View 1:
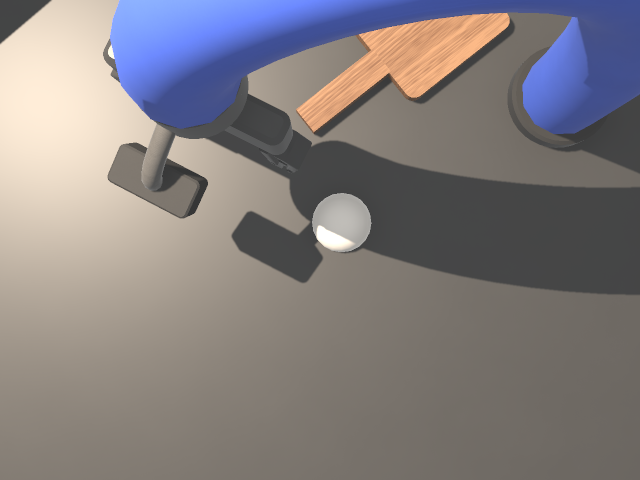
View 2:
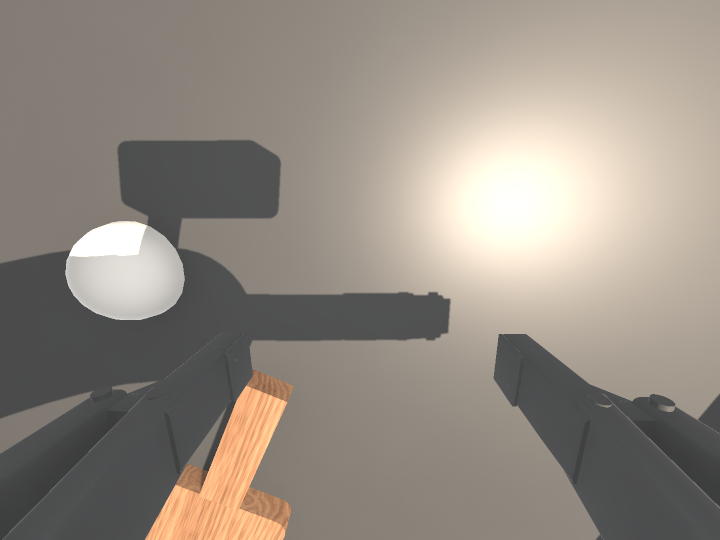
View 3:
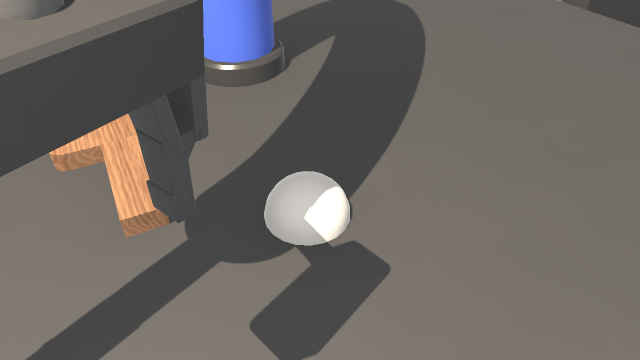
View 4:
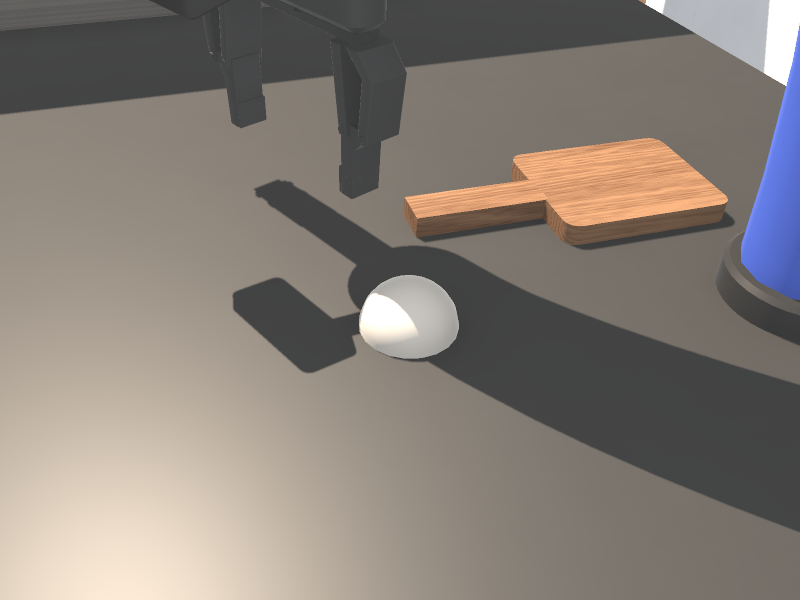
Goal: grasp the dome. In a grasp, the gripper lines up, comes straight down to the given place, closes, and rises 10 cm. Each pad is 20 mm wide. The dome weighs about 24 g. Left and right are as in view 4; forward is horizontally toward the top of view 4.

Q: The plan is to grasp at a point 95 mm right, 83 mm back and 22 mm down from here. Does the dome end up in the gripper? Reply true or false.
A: false
